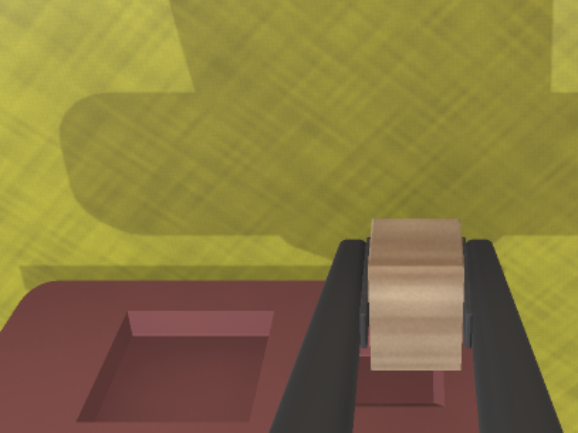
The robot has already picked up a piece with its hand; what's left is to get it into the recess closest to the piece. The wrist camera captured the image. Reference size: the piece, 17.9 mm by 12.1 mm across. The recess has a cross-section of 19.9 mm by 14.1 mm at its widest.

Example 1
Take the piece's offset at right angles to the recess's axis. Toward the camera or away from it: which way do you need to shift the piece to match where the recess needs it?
Away

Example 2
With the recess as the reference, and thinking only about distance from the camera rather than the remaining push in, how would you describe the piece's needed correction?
Further from the camera

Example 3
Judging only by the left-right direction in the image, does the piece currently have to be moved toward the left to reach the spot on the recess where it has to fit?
Yes

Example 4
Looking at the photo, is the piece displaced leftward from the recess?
No

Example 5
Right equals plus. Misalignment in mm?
6 mm
